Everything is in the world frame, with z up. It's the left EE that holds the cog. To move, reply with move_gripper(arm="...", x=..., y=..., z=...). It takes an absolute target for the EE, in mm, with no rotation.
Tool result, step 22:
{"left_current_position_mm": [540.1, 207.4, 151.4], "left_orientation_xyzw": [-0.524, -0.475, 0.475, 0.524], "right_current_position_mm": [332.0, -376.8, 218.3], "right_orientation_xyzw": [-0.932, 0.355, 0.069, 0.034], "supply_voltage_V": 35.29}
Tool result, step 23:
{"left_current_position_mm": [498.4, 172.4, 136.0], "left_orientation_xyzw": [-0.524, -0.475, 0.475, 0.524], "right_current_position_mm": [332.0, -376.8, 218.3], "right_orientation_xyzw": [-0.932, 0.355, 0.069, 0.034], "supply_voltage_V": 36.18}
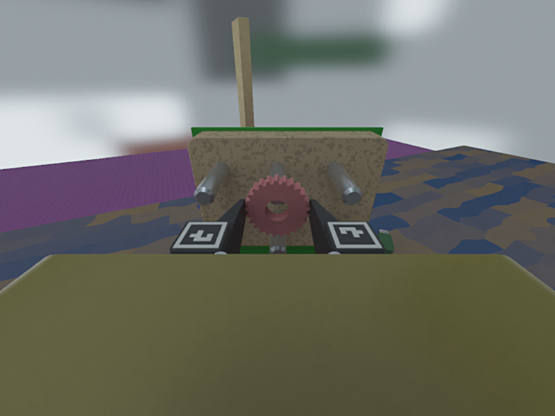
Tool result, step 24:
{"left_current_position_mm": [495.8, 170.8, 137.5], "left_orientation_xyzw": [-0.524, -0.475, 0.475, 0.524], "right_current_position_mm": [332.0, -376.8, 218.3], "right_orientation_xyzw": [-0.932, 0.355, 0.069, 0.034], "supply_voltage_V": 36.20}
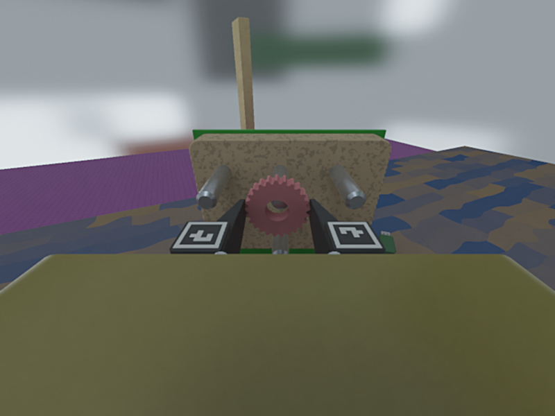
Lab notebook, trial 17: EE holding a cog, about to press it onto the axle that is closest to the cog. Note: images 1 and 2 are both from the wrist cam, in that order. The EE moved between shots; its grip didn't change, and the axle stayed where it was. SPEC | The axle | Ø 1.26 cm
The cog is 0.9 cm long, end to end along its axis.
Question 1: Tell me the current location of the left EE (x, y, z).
[495.8, 170.8, 137.5]
